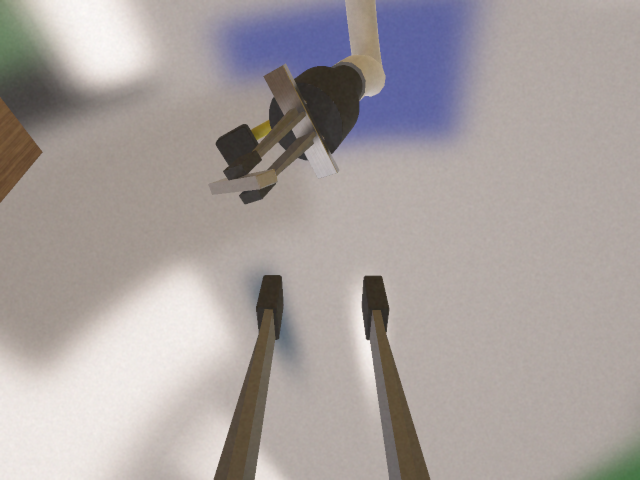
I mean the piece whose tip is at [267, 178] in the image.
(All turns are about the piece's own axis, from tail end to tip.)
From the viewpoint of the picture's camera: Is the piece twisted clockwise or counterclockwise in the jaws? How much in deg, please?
Clockwise, 15 deg
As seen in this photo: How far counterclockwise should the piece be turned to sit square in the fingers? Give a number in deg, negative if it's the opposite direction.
15
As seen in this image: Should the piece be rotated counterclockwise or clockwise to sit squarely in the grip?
Counterclockwise
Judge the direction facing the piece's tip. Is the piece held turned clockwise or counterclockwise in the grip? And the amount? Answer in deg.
Clockwise, 15 deg
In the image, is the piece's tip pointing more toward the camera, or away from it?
Toward
